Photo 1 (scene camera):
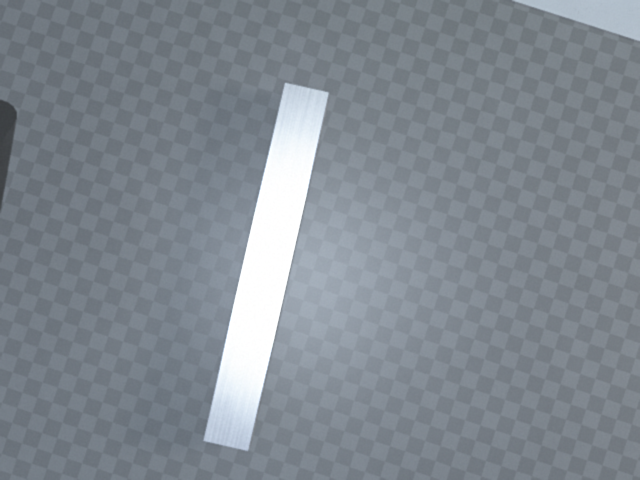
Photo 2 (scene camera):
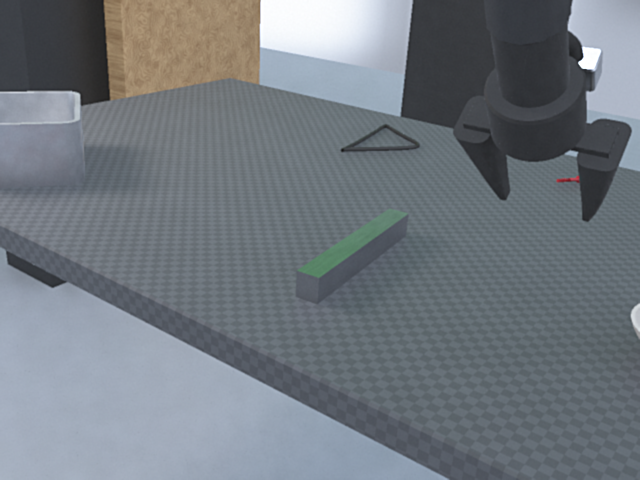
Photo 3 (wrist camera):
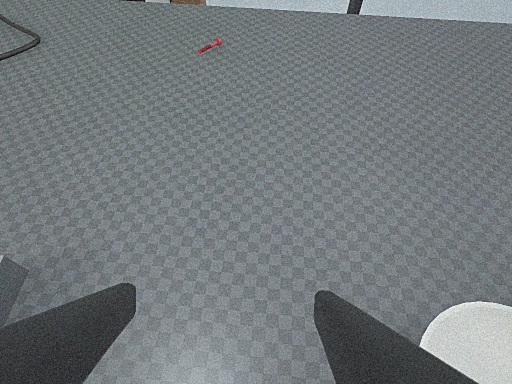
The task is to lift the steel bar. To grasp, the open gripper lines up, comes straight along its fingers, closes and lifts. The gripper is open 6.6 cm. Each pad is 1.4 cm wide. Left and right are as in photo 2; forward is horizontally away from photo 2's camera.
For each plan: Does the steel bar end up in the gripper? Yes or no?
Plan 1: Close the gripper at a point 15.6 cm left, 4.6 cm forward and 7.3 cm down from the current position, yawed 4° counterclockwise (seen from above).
Yes
